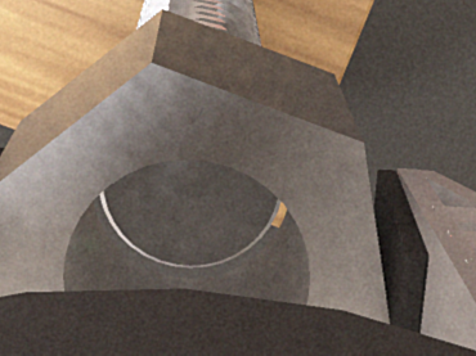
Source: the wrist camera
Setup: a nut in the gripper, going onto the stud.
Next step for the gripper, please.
It's lined up and straight, so push it straight on.
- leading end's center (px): [191, 183]
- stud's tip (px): [191, 181]
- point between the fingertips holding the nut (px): [190, 205]
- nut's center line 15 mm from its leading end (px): [188, 249]
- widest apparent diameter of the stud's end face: 177 px
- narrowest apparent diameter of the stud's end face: 169 px
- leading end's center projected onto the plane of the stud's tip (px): [191, 183]
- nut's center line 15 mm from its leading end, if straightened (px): [188, 249]
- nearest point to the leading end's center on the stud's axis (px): [191, 181]
